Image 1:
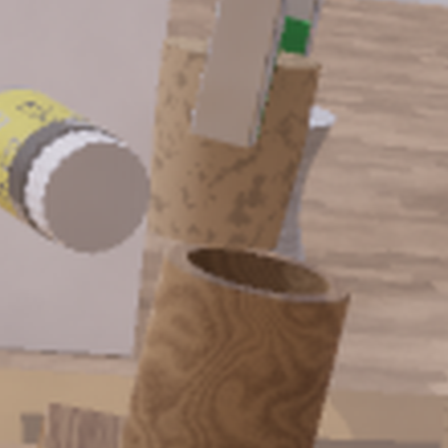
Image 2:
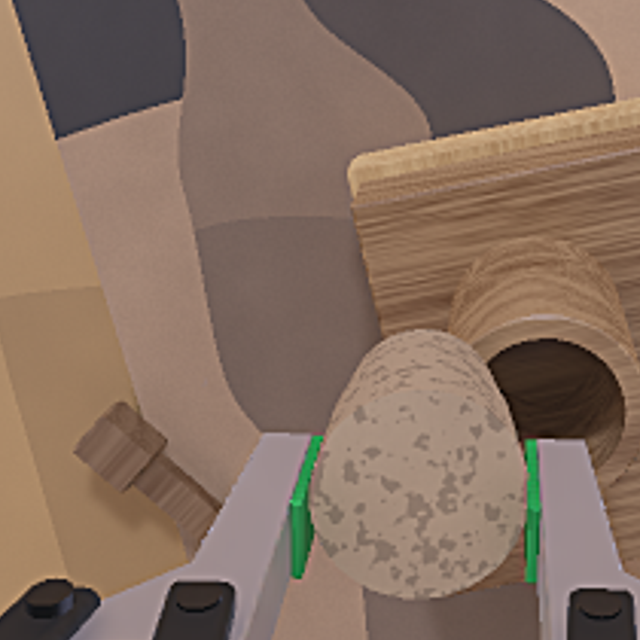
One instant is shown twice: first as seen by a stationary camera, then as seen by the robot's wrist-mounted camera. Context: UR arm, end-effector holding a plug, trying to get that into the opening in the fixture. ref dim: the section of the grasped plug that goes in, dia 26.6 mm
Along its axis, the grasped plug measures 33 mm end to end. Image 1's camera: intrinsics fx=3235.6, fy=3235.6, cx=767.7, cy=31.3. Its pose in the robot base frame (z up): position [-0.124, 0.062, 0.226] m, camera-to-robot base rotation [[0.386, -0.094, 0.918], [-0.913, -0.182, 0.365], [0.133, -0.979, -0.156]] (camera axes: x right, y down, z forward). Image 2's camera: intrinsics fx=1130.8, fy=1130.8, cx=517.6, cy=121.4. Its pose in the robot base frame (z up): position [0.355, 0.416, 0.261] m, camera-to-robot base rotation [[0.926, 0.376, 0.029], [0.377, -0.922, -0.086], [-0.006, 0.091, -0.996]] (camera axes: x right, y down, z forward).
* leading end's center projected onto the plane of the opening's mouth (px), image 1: (201, 283)
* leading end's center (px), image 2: (422, 398)
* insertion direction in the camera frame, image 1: [-0.25, 0.96, 0.13]
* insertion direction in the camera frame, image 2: [-0.02, -0.21, 0.98]
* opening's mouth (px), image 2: (544, 414)
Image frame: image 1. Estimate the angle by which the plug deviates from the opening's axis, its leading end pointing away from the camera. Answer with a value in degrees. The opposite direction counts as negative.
-4
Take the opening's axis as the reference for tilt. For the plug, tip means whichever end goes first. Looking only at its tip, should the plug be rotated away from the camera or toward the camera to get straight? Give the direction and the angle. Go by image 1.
Away from the camera, 4°
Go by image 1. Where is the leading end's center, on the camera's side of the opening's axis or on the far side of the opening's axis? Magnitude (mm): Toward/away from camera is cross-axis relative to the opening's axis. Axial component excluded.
19 mm to the camera's side
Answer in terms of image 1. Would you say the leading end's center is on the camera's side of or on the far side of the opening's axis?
camera's side
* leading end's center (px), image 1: (213, 237)
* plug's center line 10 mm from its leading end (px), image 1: (221, 182)
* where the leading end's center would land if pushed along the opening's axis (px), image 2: (426, 375)
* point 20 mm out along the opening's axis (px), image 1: (284, 167)
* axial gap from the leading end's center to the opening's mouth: 9 mm
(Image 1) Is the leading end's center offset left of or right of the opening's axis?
left
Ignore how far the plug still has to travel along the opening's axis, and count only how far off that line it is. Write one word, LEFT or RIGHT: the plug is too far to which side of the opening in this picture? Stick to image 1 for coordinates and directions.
LEFT
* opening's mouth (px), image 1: (259, 271)
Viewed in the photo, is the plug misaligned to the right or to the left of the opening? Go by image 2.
Left
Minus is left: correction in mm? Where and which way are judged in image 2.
20 mm
